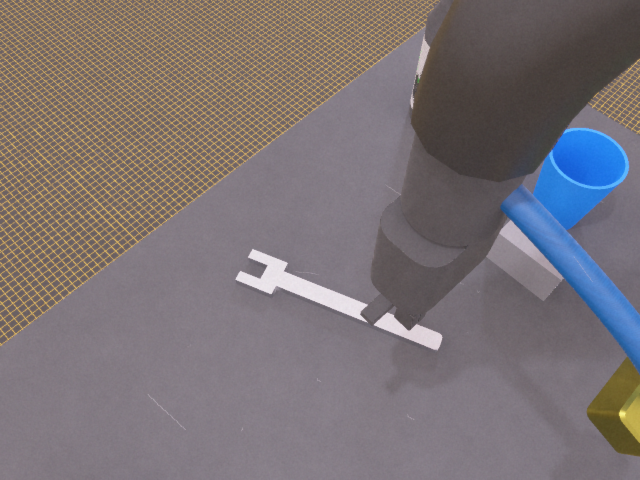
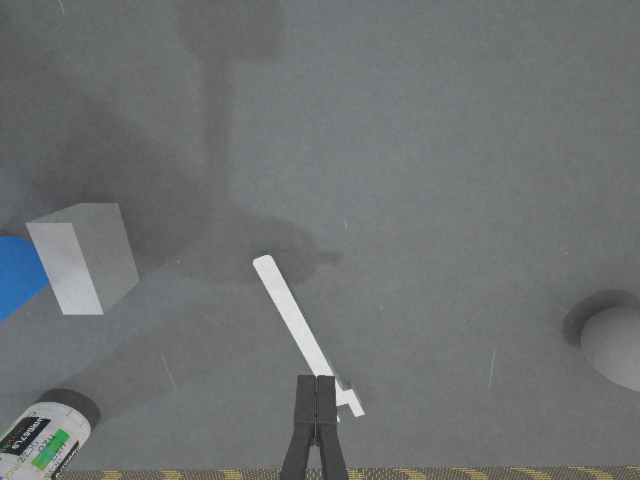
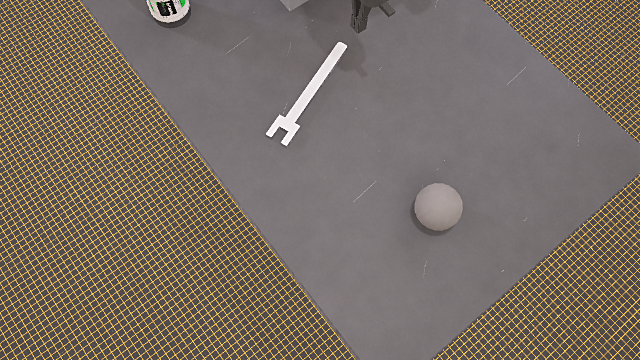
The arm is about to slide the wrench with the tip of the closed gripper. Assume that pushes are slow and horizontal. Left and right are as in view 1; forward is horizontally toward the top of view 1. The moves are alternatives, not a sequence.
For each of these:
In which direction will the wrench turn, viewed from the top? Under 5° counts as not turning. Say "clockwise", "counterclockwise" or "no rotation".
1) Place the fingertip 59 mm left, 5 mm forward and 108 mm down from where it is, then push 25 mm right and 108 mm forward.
counterclockwise
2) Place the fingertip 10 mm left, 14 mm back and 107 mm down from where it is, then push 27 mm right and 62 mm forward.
counterclockwise
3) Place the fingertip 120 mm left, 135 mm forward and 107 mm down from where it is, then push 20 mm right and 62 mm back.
counterclockwise
